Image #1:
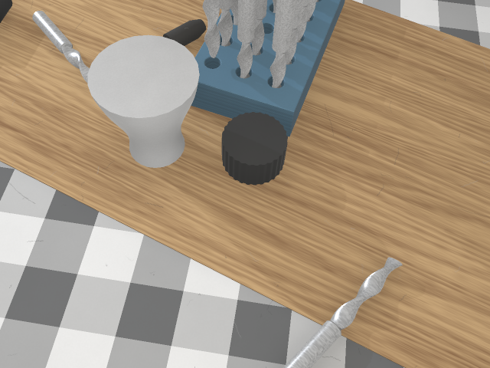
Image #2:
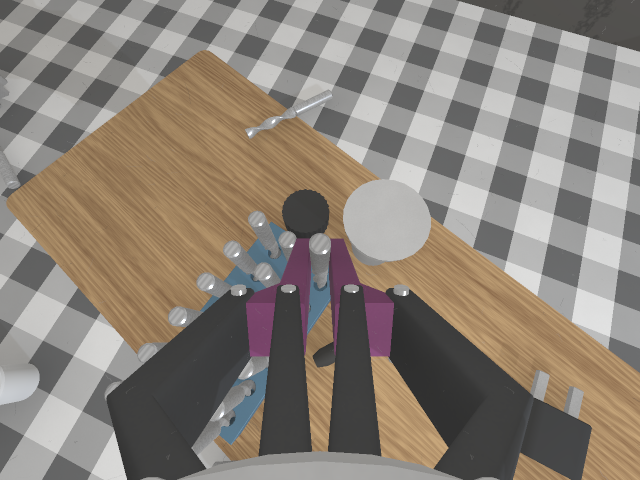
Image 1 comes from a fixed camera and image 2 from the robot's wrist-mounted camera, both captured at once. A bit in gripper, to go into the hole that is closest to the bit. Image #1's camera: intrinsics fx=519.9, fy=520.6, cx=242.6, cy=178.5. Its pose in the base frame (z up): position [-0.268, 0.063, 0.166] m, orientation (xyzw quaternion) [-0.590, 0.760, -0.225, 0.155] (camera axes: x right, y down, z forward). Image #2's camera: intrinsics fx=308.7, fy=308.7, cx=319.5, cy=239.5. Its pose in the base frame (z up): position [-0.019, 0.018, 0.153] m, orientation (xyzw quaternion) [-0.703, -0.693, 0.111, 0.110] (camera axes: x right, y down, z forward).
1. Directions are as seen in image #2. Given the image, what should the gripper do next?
It's lined up and straight, so push it straight in.
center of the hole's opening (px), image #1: (212, 62)
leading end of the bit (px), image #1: (212, 52)
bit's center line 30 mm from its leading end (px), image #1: (211, 10)
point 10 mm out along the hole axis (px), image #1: (212, 49)
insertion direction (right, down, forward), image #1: [-0.03, 0.53, 0.85]
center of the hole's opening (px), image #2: (320, 283)
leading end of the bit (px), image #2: (320, 281)
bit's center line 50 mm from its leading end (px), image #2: (320, 263)
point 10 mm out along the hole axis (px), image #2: (320, 281)
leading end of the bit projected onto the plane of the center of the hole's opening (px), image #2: (320, 283)
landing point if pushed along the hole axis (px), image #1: (212, 62)
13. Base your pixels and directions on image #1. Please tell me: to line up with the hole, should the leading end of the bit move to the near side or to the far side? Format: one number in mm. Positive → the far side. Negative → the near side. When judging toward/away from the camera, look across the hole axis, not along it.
0.0
